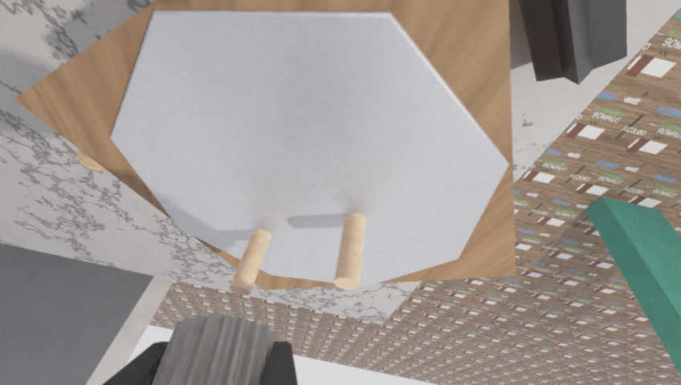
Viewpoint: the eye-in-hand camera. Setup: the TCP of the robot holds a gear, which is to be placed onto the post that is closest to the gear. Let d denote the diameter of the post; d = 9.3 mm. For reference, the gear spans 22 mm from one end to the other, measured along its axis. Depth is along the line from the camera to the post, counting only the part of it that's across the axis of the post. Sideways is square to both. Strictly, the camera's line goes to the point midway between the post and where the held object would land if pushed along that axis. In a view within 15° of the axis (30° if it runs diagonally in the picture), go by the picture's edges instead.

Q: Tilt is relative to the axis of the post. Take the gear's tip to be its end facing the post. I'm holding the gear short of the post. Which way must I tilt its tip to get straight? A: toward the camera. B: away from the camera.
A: A
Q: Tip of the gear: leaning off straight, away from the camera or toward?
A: Away
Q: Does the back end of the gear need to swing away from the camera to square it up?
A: Yes
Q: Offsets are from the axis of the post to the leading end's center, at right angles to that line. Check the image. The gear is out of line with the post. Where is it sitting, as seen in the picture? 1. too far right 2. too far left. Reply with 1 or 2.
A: 1
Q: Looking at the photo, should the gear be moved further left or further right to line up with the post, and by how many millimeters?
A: Further left, 1.9 mm
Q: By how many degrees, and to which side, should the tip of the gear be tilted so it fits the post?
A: 7° to the right
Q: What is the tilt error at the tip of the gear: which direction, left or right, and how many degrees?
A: Left, 7°
